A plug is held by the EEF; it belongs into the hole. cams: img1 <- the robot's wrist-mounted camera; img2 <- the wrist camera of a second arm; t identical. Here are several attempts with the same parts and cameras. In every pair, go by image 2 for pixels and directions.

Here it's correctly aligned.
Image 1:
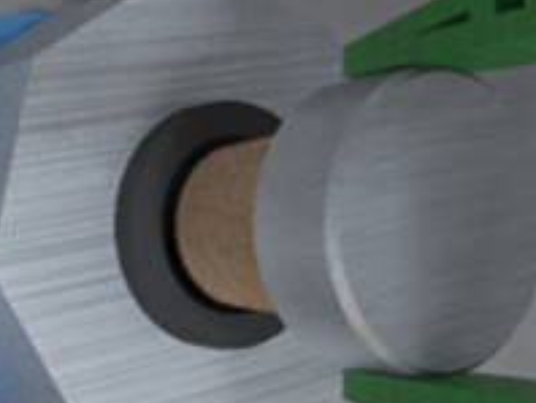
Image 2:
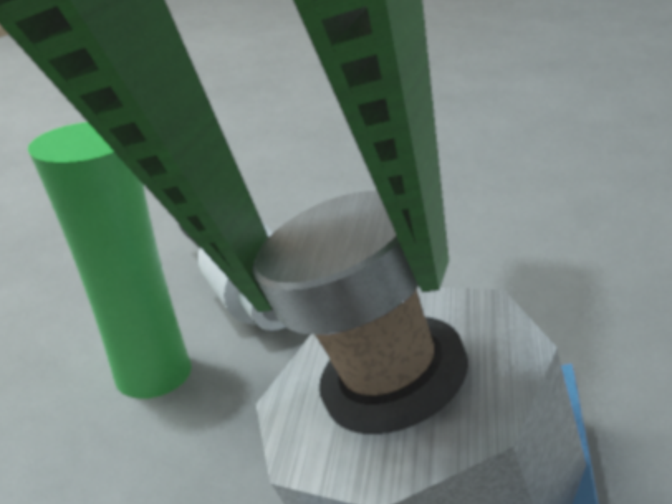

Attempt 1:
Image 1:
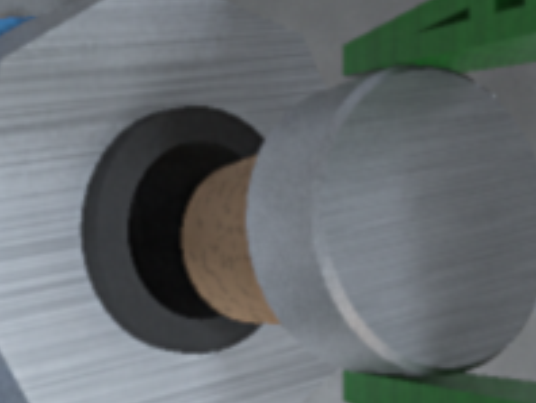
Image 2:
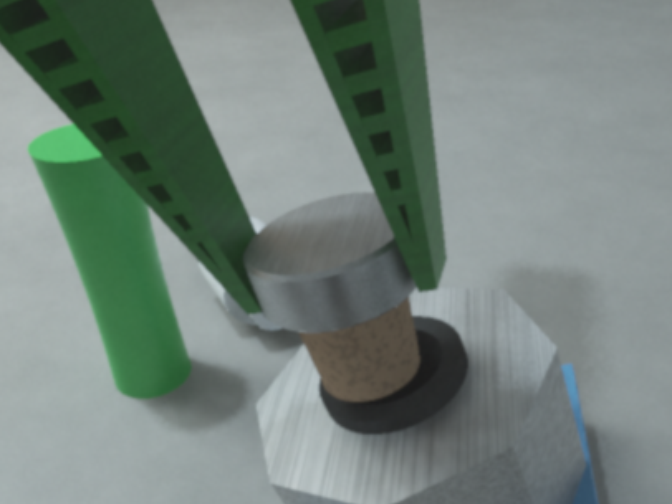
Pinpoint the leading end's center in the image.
[370, 367]
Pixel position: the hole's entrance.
[389, 364]
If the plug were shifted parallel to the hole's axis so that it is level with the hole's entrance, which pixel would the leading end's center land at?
[377, 380]
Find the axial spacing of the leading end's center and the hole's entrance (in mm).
4.6 mm
